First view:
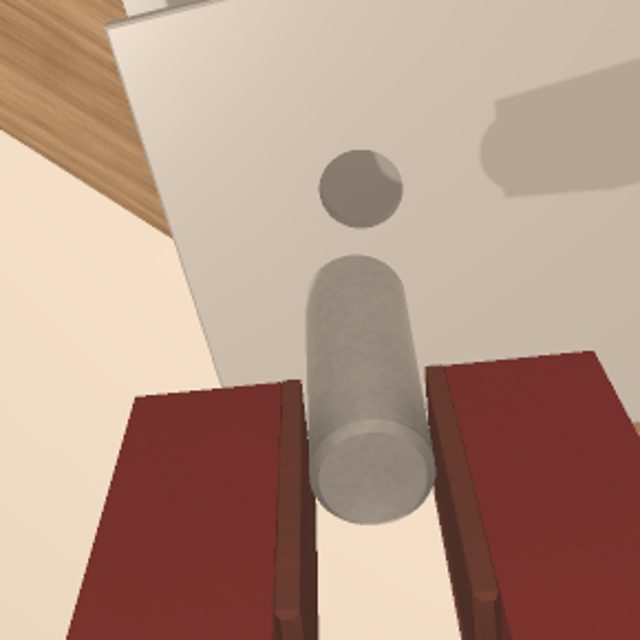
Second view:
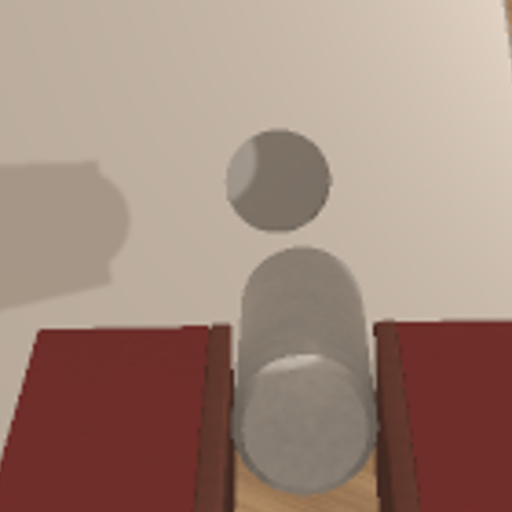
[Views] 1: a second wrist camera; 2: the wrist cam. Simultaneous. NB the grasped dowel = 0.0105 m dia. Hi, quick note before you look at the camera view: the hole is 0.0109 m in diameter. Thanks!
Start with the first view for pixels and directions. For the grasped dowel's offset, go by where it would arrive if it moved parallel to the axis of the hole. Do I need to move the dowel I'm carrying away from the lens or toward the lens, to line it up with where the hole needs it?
I need to move it away from the lens.

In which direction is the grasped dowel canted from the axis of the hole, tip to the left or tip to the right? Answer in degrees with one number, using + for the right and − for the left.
-4

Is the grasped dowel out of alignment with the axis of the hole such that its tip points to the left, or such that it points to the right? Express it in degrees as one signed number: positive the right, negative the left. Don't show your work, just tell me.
-4
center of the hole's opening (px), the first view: (360, 189)
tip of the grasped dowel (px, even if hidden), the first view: (354, 298)
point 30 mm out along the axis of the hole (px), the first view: (356, 291)
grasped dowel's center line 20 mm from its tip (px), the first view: (364, 392)
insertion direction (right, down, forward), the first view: [0.05, -0.53, 0.84]
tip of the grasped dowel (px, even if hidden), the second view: (302, 303)
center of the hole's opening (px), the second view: (278, 181)
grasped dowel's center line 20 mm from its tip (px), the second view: (303, 370)
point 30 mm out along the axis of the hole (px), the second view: (297, 246)
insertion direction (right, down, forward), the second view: [-0.06, -0.17, 0.98]
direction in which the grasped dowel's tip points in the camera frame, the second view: [0.00, -0.18, 0.98]
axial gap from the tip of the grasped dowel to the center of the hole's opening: 38 mm
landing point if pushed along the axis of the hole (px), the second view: (276, 212)
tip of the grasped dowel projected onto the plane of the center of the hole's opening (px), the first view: (360, 165)
